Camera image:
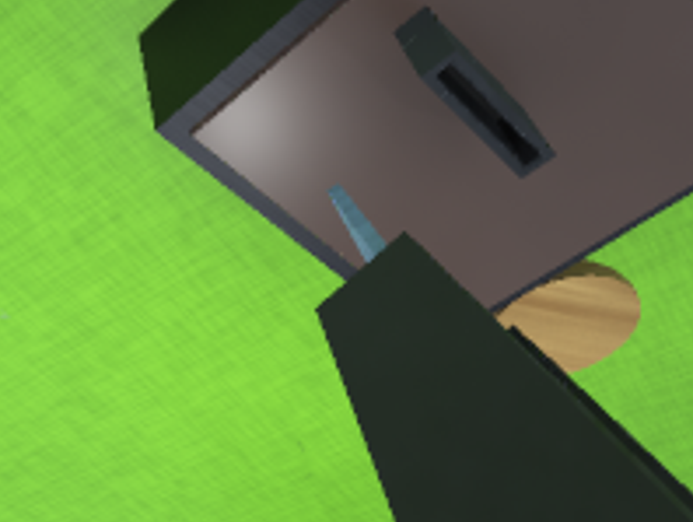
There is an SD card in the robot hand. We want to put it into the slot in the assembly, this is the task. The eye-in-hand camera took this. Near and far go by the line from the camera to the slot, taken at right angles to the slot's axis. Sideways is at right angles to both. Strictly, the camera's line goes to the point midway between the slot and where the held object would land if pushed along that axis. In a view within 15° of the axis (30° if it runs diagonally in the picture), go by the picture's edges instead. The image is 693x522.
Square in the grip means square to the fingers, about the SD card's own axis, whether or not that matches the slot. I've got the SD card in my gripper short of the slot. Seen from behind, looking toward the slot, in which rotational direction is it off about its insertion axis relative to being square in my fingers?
Clockwise
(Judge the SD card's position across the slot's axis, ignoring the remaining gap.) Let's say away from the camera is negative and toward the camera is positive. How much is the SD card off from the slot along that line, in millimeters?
-7 mm
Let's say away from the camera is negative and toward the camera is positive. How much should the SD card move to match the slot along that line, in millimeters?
+7 mm
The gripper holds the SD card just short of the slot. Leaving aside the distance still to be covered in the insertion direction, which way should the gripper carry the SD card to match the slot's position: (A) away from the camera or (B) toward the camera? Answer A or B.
B
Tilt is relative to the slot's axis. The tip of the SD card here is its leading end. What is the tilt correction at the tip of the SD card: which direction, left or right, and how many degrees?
Right, 10°
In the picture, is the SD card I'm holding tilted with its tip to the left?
Yes
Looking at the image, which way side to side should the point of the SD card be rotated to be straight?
Right
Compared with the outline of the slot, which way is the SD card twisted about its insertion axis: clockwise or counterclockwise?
It's twisted clockwise.
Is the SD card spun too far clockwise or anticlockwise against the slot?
clockwise
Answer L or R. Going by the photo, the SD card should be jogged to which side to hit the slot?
R
